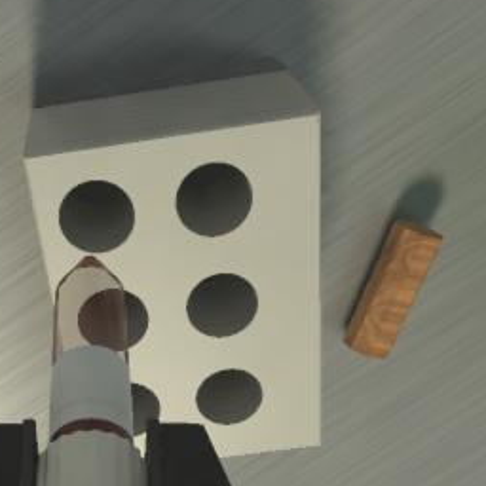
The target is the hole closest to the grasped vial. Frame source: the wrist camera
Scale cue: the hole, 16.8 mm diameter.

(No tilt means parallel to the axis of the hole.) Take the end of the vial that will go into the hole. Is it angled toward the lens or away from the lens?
Toward the lens
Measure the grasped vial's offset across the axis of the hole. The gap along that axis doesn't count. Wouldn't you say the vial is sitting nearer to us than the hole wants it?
Yes
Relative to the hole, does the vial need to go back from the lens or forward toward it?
Back from the lens, 0.7 mm.
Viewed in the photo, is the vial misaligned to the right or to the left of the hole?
Left
